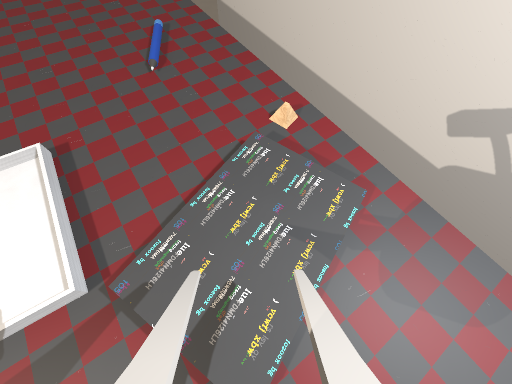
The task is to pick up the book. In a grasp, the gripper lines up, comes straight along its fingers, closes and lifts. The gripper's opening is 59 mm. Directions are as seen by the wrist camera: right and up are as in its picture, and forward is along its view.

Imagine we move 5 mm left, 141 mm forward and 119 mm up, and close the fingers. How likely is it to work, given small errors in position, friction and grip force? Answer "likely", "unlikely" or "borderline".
unlikely

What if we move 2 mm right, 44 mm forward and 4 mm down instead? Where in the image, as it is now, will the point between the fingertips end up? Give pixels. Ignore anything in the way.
(252, 257)

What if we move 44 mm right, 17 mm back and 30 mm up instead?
(324, 229)
